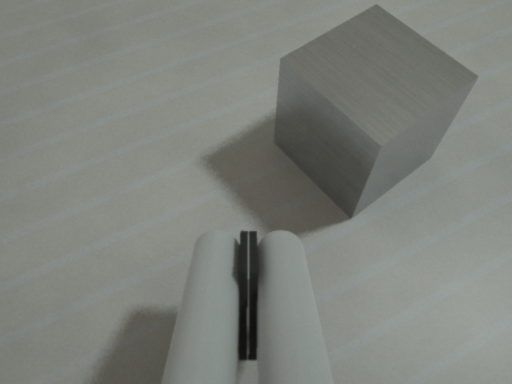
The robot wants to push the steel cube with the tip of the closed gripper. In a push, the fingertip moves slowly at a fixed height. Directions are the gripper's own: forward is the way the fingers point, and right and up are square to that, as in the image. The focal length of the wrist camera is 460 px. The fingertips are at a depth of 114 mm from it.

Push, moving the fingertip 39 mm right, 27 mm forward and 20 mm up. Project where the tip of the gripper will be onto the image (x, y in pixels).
[385, 161]

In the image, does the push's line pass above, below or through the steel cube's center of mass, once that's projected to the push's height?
Below it

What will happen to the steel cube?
It slides, and turns counterclockwise by about 30° (seen from above).
